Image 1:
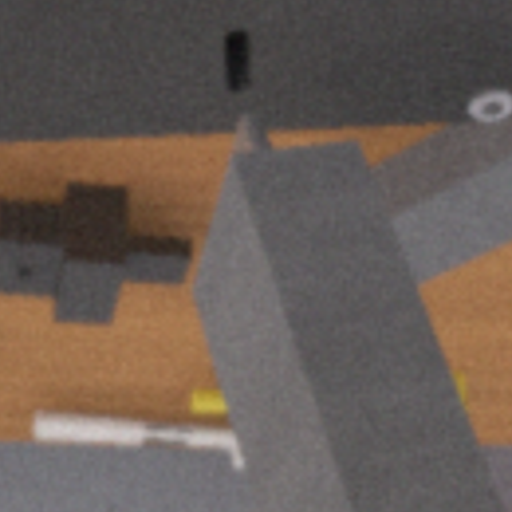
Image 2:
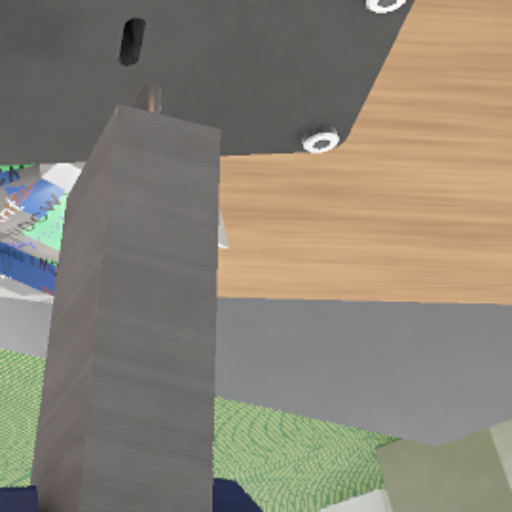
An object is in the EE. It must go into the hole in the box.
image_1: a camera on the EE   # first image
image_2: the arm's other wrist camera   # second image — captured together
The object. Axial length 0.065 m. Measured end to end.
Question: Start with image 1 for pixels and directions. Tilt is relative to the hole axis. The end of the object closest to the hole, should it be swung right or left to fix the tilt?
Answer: It should be swung right.

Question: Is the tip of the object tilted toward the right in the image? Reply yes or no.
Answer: no

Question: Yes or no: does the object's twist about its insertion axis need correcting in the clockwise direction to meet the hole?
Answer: No

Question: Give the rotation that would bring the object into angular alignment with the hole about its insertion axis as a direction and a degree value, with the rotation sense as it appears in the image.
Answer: anticlockwise 11 deg
